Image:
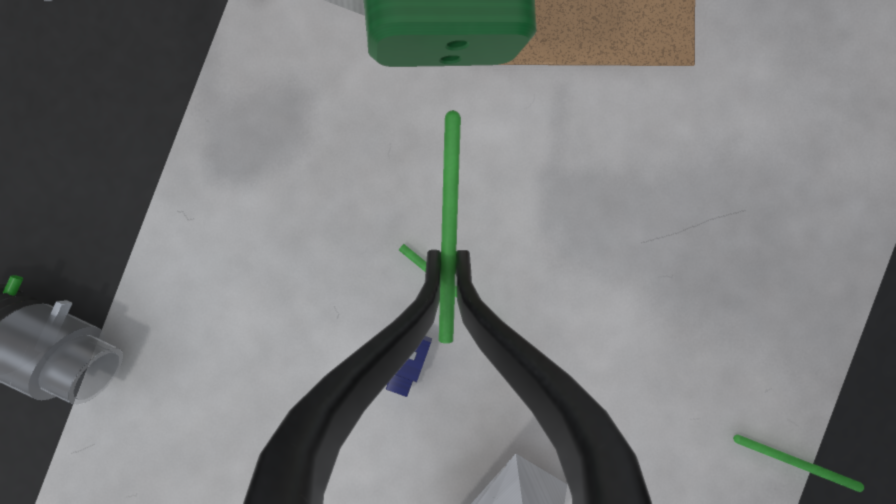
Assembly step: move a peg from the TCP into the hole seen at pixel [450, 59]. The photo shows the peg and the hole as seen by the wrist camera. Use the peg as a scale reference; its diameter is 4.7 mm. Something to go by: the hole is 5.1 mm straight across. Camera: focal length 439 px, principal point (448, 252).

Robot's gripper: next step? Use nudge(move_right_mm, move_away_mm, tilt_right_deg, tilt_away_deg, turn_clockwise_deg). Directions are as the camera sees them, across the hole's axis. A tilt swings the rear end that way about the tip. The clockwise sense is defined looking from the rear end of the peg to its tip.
nudge(0.3, -8.5, 6, -6, 0)
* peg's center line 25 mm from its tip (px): (450, 197)
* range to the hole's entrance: 12.9 cm
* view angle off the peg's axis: 82°
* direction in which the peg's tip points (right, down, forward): [0.03, -0.99, -0.17]
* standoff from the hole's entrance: 11.3 mm
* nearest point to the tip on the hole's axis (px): (453, 102)
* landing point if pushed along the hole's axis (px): (449, 70)
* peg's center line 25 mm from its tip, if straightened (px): (459, 196)
